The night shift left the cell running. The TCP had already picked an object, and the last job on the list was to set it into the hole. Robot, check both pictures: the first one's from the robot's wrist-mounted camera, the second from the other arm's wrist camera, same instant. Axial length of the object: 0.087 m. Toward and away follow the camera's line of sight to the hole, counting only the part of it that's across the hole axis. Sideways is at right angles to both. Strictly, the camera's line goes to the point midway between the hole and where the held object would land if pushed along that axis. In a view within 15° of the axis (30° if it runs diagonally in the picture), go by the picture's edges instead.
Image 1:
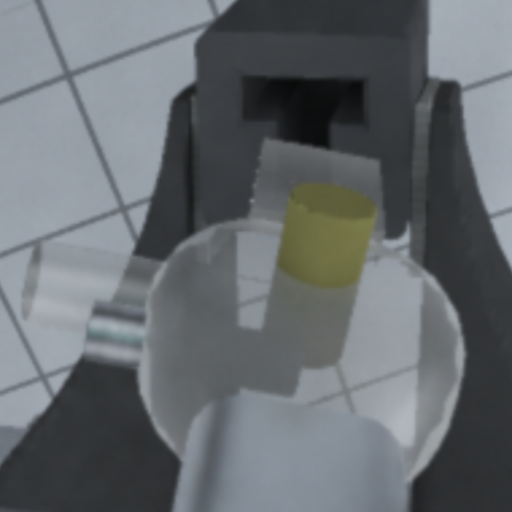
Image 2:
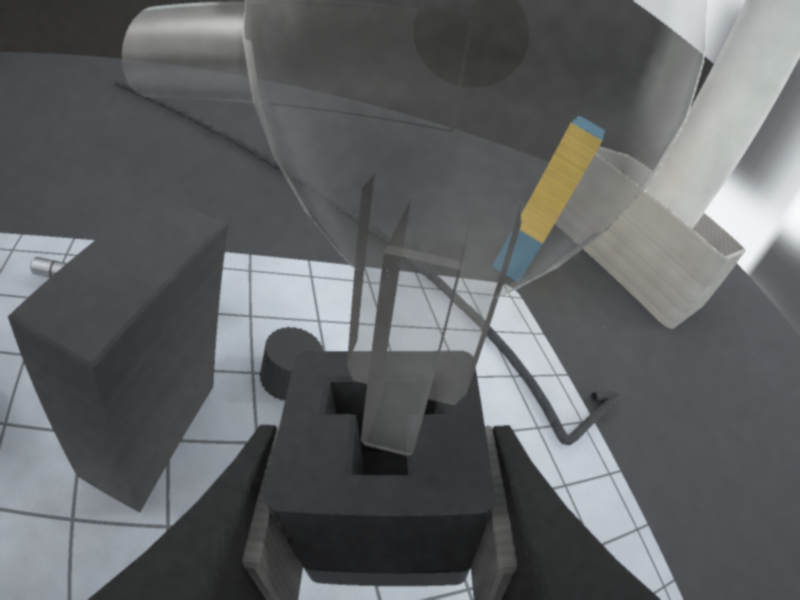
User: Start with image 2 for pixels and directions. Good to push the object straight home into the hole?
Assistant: No. Tilt the object's back end 8.2 deg left, pivoting on its tip. Turn it 11.9 deg counterclockwise, as seen from its back end. Move the object 1.7 mm left and 3.5 mm away from the camera. Then guide it straight in.
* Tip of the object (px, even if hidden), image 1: x=310, y=196
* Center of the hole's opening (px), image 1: x=302, y=137
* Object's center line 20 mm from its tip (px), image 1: x=304, y=292
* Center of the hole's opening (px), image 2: x=381, y=422
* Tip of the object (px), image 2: x=399, y=407
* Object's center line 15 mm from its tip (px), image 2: x=429, y=256
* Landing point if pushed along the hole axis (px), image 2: x=400, y=450
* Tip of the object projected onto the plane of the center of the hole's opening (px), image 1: x=322, y=171
